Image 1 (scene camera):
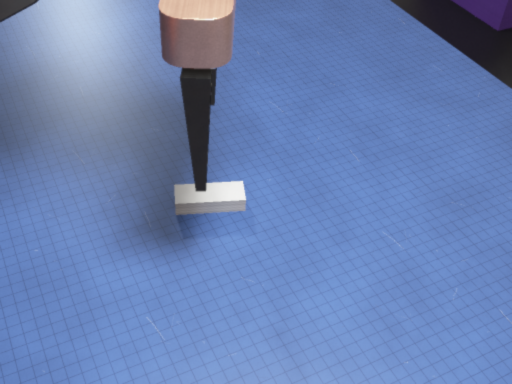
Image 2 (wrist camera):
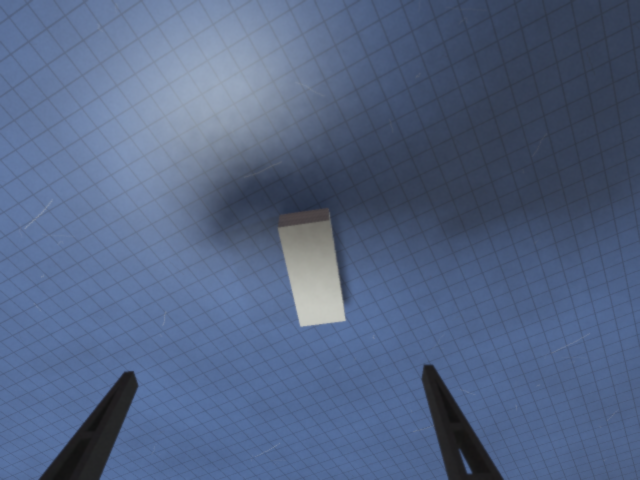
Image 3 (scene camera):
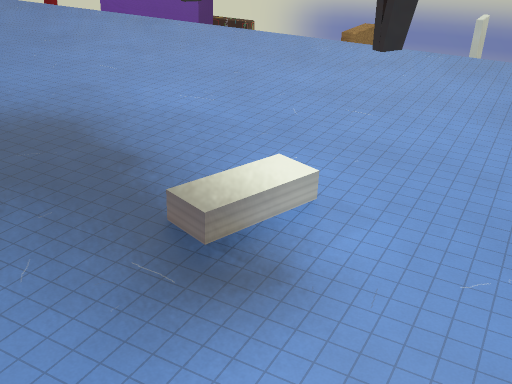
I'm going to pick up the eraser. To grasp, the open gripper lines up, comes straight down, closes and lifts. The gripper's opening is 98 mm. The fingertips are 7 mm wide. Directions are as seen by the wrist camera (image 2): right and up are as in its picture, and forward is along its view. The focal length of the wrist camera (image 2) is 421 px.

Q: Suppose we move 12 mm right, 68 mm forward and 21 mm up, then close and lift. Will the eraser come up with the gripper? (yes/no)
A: yes

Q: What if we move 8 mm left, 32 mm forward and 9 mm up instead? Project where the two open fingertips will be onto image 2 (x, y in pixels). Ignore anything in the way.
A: (149, 332) and (383, 326)

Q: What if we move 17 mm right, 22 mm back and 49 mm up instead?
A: (161, 235) and (499, 228)
